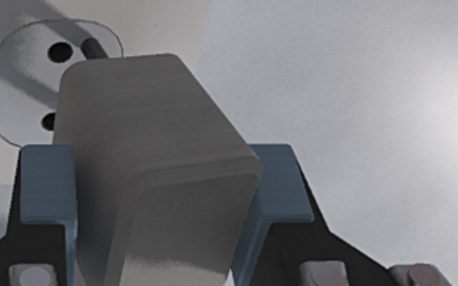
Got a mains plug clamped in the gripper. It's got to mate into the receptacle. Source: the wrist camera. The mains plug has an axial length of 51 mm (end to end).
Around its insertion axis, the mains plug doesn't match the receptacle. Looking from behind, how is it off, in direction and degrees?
Clockwise by 2°
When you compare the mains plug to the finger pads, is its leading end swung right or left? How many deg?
16° left
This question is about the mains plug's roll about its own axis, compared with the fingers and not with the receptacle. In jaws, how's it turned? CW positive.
+5°
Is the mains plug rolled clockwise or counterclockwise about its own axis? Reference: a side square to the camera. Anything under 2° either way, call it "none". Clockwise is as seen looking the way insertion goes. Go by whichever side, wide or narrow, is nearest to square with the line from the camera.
clockwise
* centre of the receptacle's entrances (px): (56, 88)
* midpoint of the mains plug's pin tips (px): (83, 82)
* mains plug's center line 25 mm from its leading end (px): (125, 153)
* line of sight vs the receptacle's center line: 38°
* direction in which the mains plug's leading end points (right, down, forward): [-0.32, -0.57, 0.76]
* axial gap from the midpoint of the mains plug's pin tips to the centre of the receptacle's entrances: 0.7 mm
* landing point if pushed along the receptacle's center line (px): (82, 80)
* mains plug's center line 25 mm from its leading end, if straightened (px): (107, 158)
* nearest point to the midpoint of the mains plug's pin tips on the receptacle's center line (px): (57, 90)
